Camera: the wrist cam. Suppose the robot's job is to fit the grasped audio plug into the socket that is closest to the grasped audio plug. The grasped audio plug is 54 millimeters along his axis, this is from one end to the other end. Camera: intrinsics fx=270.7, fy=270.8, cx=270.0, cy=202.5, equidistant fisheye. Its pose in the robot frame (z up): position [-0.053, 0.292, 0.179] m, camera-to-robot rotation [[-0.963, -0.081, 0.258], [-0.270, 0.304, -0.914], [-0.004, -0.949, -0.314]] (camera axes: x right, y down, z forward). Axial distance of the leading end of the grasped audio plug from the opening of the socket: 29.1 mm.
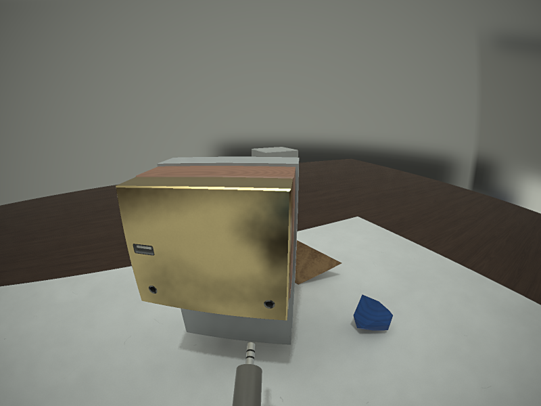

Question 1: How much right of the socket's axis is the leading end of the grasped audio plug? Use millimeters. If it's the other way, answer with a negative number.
-4
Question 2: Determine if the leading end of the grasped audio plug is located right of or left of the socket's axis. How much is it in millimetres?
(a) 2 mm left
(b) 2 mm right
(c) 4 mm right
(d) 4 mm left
d
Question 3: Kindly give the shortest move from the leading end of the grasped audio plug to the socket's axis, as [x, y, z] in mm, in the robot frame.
[-4.3, -0.7, -0.4]
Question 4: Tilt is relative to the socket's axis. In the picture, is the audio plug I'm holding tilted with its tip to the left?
Yes
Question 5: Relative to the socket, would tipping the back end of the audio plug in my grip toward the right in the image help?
No
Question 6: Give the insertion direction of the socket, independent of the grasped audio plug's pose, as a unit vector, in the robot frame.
[0.15, -0.99, 0.00]
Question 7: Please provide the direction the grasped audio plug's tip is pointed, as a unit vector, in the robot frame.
[0.26, -0.96, 0.10]
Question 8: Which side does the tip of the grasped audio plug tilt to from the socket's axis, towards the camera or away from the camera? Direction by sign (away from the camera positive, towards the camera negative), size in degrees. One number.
-5
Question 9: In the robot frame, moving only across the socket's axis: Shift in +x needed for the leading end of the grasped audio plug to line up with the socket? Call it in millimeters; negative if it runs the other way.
-4
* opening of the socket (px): [269, 304]
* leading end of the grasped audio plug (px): [251, 343]
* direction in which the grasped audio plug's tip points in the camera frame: [0.01, -0.41, 0.91]
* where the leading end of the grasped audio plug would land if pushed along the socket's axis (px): [261, 303]
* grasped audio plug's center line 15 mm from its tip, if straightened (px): [244, 370]
